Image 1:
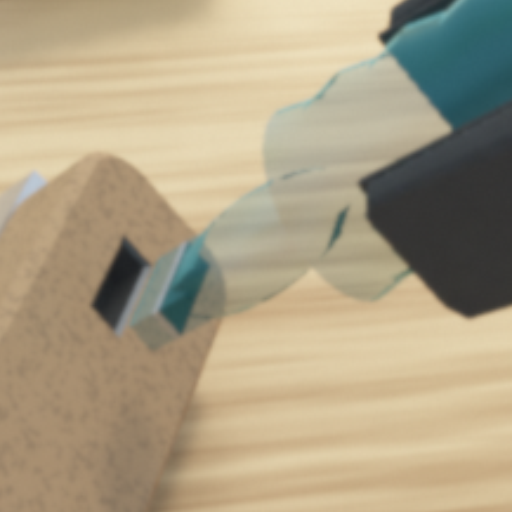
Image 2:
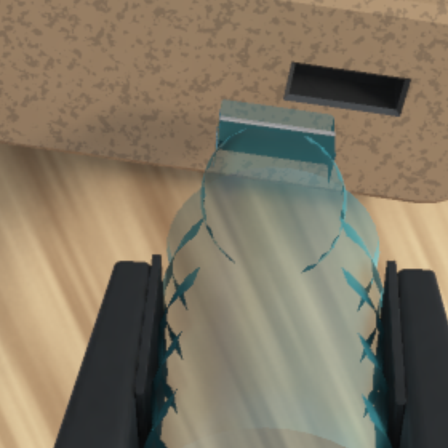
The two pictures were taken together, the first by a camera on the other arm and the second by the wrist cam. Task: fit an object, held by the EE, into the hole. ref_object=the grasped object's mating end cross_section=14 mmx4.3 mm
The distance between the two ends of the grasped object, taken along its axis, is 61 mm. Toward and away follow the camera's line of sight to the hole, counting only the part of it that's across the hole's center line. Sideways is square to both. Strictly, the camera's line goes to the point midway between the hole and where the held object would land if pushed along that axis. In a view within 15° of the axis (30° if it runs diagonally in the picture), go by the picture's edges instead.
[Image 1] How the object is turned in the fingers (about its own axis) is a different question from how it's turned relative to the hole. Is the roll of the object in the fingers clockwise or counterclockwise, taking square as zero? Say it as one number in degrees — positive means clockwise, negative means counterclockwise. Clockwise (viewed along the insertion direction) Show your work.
Across its leading end, its midline runs from (143, 292) to (165, 316)
Square in the fingers, that would run from (143, 294) to (166, 314)
So it's rolled about 9° clockwise
Final answer: 9

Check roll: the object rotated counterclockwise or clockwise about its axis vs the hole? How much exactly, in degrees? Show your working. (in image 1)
Across its leading end, its midline runs from (143, 292) to (165, 316)
Matched to the hole, that would run from (144, 292) to (165, 316)
So it's rolled about 0°
Final answer: 0°

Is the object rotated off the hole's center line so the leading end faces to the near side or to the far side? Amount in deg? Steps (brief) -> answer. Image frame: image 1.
Leading end at (154, 304)
20 mm back along its center line: (289, 227)
If it were straight, that would be at (289, 227)
The difference has a component of 0.1 px to the far side
At about 4.5 px/mm, that's 0.1 / 4.5 = 0.0 mm
Its back end leans asin(0.0 / 20) = 0° that way
Final answer: 0°

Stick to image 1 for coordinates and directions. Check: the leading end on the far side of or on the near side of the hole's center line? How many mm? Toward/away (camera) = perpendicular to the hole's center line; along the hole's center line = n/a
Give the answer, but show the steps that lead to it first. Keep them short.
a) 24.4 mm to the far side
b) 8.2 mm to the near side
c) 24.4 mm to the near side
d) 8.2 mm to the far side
Image 1: leading end at (154, 304), hole at (122, 285)
Image 2: leading end at (274, 120), hole at (346, 89)
Let g be the gap along the axis, d the offset away from image 1's camera, and s the offset downward in image 1
s ≈ 4.1 mm
In image 1 it looks 2.2 mm out along the axis: 0.82 g + 0.57 d - 0.01 s = 2.2
In image 2 it looks -9.0 mm across the axis (right is positive): 0.79 d - 0.61 s = -9.0
Solving: g = 8.5 mm, d = -8.2 mm
Final answer: b

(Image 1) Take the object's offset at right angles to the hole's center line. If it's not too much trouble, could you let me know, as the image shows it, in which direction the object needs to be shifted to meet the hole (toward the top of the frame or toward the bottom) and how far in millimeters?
Toward the top of the frame, 4.1 mm

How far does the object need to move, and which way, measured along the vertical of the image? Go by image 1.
4.1 mm toward the top
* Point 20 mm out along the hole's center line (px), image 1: (244, 211)
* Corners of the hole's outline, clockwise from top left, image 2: (295, 66), (405, 82), (396, 112), (288, 96)
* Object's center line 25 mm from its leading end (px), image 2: (272, 249)
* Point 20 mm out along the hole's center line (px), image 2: (351, 182)
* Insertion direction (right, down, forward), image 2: [0.09, -0.67, 0.74]
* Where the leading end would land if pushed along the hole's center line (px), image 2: (275, 84)
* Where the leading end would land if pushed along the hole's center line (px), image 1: (105, 332)
